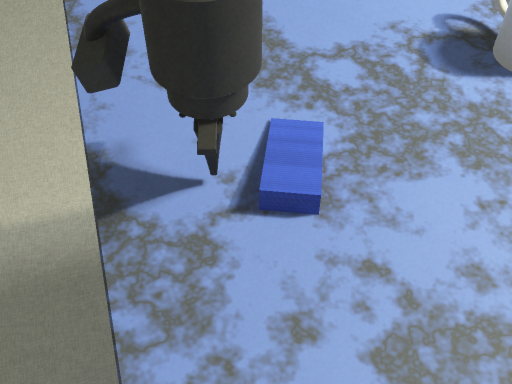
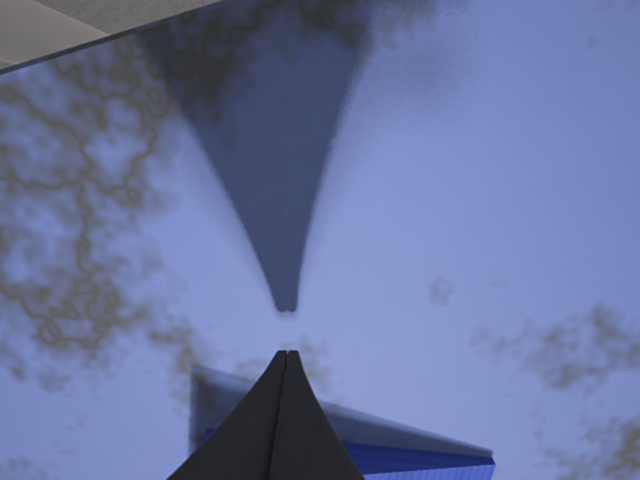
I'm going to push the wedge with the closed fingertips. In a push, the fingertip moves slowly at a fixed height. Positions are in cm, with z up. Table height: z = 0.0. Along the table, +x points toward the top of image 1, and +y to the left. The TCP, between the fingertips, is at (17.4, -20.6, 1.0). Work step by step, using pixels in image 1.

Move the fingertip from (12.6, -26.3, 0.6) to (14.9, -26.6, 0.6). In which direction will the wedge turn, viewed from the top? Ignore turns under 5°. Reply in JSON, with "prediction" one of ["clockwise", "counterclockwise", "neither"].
Center of mass: (292, 169)
Path: (287, 223) to (289, 199)
The line of the push goes through the center of mass.
That leaves almost no lever to turn it.
Answer: {"prediction": "neither"}
